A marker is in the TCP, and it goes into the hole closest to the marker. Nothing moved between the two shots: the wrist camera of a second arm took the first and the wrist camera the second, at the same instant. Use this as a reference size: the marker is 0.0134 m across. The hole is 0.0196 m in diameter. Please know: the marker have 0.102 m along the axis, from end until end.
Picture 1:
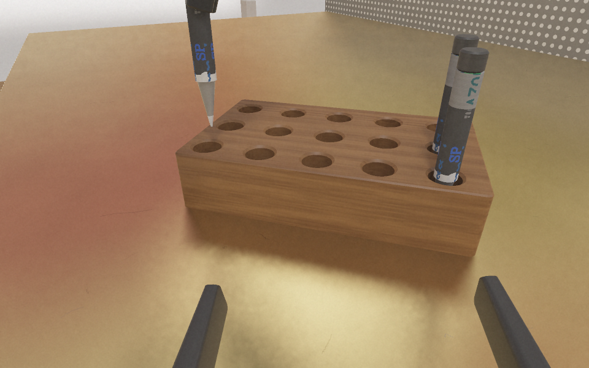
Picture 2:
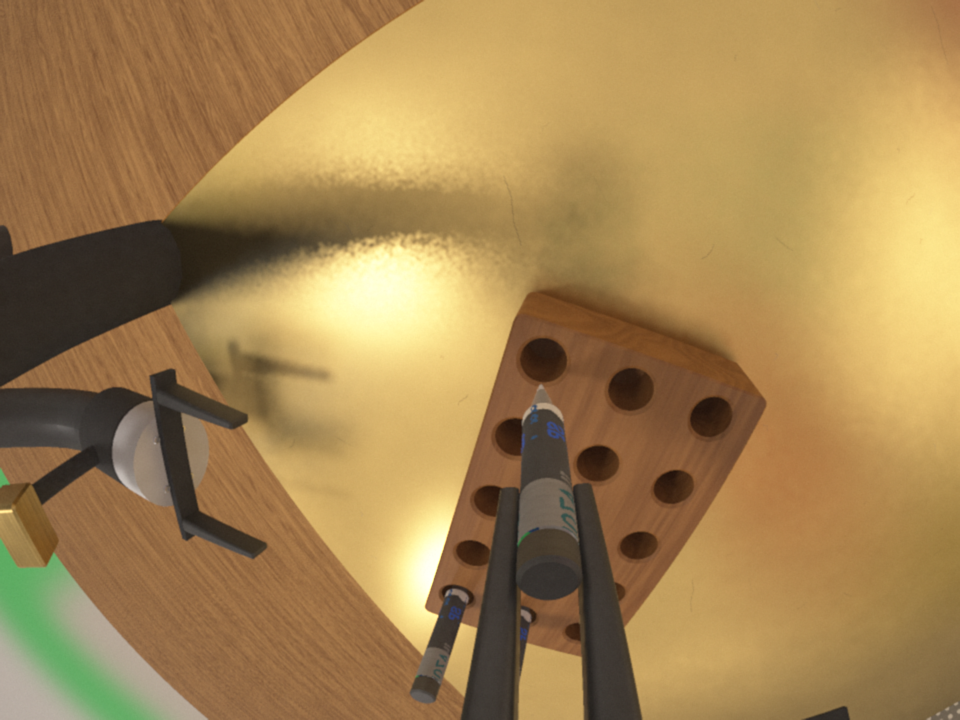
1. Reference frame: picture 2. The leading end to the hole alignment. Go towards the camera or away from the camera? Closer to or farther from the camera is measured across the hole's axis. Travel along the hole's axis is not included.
Towards
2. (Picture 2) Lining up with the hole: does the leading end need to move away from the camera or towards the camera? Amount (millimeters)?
4.6 mm towards
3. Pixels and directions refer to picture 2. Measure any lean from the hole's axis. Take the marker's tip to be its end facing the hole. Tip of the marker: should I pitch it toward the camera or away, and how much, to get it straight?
Toward, 2°
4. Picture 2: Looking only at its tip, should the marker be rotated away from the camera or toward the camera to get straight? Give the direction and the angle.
Toward the camera, 2°
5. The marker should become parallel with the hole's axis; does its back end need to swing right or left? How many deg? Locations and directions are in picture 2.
6 degrees left
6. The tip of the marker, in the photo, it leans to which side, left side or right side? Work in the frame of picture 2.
left
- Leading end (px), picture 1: [211, 126]
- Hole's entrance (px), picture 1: [207, 145]
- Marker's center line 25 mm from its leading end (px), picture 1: [207, 88]
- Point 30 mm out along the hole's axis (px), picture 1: [201, 103]
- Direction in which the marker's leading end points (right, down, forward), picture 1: [0.03, 0.91, 0.42]
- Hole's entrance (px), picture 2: [543, 361]
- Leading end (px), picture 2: [541, 386]
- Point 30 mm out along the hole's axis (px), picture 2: [536, 391]
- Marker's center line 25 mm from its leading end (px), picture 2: [542, 414]
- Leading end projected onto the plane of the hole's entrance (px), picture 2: [544, 372]
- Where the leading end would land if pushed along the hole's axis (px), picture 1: [214, 145]
